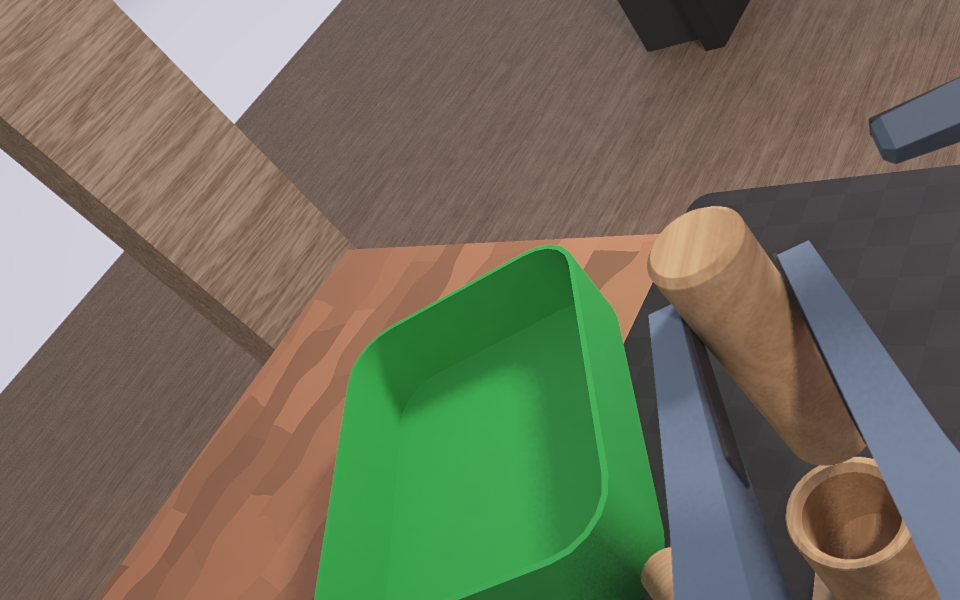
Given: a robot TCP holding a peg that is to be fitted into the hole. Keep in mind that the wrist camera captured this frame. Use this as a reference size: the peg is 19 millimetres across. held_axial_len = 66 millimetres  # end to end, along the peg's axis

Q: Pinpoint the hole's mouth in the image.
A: (847, 510)

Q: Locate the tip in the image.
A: (831, 430)

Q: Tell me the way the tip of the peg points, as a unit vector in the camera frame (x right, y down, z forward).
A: [0.61, 0.59, 0.53]

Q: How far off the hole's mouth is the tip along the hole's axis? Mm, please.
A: 32 mm

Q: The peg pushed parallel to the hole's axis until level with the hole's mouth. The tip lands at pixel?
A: (876, 501)

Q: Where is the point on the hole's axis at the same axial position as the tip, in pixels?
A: (801, 441)

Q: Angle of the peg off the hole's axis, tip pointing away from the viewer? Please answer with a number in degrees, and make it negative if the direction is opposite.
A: 1

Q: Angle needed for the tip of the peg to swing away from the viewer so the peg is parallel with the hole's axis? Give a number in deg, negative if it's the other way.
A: -1

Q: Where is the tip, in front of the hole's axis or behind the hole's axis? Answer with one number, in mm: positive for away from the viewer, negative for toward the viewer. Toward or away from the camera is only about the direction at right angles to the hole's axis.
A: -1

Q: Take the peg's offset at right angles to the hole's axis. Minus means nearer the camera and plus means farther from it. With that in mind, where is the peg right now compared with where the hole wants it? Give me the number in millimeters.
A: -1 mm
